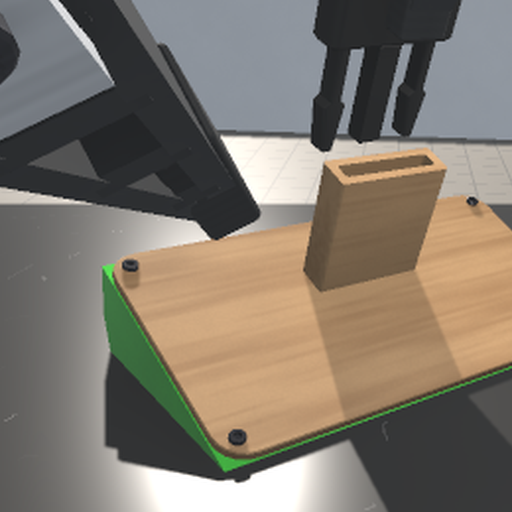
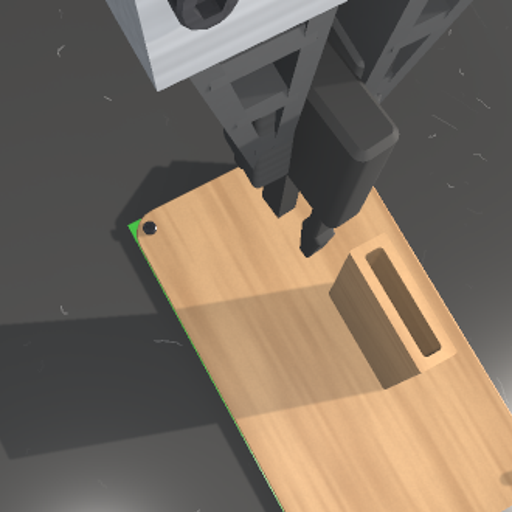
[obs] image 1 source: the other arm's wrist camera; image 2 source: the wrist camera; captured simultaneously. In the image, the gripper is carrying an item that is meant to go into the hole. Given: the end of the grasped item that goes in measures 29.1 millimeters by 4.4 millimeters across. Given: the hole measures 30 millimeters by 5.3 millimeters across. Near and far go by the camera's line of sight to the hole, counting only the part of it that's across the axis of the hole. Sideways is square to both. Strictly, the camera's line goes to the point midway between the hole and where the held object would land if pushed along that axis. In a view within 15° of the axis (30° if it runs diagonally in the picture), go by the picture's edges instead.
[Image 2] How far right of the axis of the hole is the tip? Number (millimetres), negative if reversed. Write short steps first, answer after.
Tip at (278,203), hole at (402,301)
Gap along the axis ≈ 25.2 mm
Pushed straight in, it lands at (272,246)
Its miss has a component of 141.0 px left
Scale that way ≈ 3.99 px/mm
Offset = 141.0 / 3.99 = 35.3 mm
=> -35.3
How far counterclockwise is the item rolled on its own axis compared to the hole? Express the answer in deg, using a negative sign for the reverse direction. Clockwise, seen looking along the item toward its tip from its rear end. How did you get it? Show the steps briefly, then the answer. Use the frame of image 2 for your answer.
Across its tip, its midline runs from (242,154) to (315,253)
Matched to the hole, that would run from (248,150) to (309,256)
So it's rolled about 7° counterclockwise
=> 7
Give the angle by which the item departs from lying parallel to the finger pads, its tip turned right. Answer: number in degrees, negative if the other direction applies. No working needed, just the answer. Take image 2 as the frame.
-1
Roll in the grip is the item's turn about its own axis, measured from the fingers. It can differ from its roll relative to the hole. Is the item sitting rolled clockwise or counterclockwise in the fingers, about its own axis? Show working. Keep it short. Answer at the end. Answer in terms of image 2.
Across its tip, its midline runs from (242,154) to (315,253)
Square in the fingers, that would run from (248,150) to (309,256)
So it's rolled about 7° counterclockwise
=> counterclockwise
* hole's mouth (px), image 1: (387,165)
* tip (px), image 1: (362,138)
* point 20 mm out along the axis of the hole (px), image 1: (405,99)
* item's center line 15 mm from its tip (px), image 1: (377,74)
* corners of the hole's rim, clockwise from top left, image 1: (336,165), (425,153), (435,164), (346,177)
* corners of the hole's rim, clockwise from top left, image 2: (363,255), (381,245), (443,348), (424,358)
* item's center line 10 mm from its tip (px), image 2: (282,180)
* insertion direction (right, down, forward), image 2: [-0.03, 0.14, 0.99]
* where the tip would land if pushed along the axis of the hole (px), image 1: (342,228)
